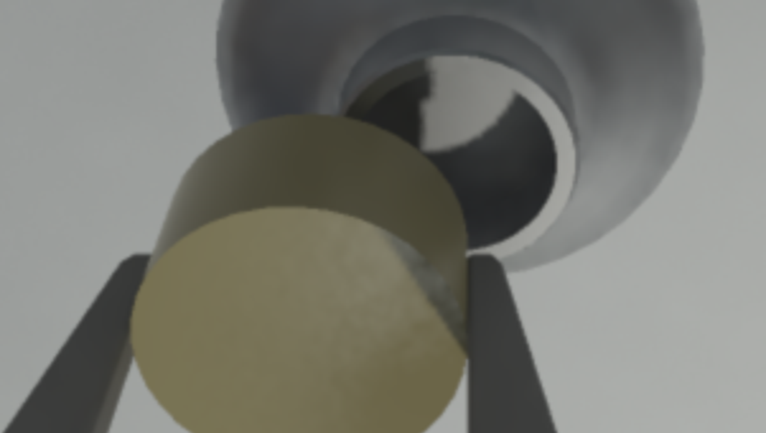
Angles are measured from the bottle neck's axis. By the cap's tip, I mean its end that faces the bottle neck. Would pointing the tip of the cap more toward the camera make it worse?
Yes

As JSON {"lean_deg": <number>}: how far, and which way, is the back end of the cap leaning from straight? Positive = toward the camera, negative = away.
{"lean_deg": -2}

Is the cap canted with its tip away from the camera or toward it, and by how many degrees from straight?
Tip toward the camera, 2°

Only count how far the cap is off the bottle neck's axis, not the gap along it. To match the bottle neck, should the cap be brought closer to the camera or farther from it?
Closer

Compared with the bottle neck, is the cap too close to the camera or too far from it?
Too far

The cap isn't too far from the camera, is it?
Yes, it is.

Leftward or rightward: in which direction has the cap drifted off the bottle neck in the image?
Leftward

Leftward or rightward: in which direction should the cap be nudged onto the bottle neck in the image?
Rightward

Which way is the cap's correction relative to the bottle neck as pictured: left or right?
Right
